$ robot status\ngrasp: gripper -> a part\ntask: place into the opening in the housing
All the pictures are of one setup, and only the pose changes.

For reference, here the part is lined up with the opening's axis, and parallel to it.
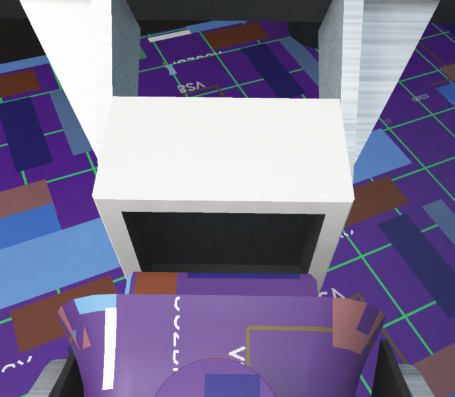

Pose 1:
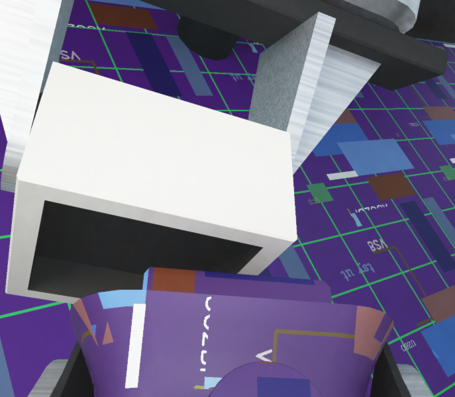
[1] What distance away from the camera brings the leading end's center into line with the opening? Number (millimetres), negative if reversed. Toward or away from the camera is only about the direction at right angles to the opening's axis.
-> -4.9
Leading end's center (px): (224, 306)
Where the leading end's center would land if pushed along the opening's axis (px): (224, 286)
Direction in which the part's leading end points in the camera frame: [0.00, -0.83, 0.55]

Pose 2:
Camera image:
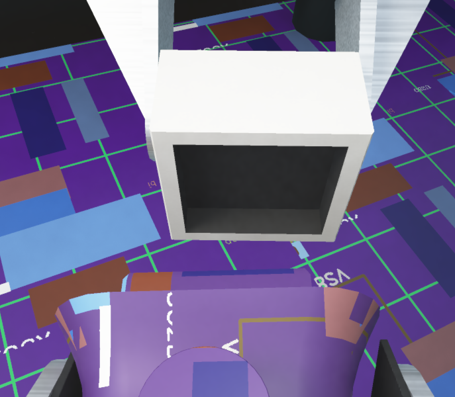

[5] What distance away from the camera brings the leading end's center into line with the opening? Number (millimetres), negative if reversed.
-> 3.8
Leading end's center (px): (222, 306)
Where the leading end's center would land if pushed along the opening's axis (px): (225, 185)
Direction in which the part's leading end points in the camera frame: [-0.01, -0.81, 0.59]

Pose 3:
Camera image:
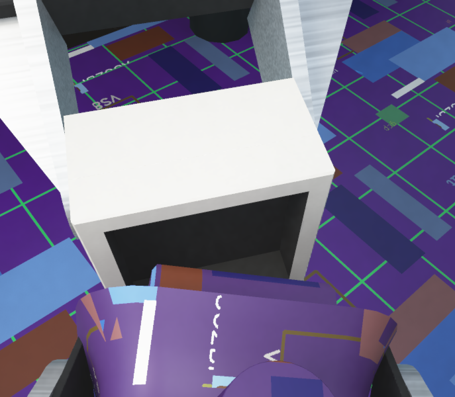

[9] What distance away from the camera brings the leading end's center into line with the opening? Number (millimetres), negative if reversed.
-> -2.1
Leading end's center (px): (226, 306)
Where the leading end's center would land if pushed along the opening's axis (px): (215, 263)
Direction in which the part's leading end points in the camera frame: [0.01, -0.83, 0.56]

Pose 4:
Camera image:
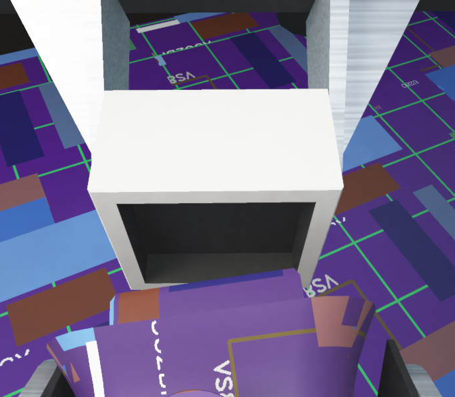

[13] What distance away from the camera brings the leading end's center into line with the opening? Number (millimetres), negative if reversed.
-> 2.2
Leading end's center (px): (218, 306)
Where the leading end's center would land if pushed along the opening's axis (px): (218, 243)
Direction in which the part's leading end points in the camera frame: [-0.10, -0.87, 0.48]

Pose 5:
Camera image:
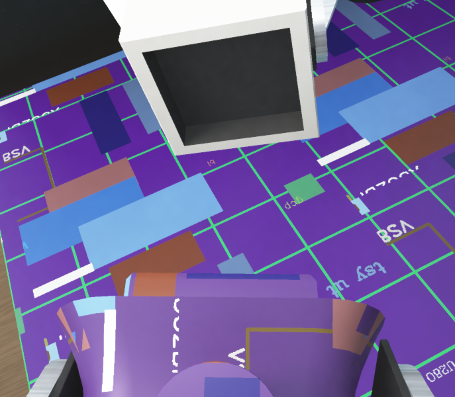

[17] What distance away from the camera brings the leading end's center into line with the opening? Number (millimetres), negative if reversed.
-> 2.4
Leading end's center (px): (222, 306)
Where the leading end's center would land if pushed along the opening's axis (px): (227, 88)
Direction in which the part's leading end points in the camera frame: [0.01, -0.83, 0.55]
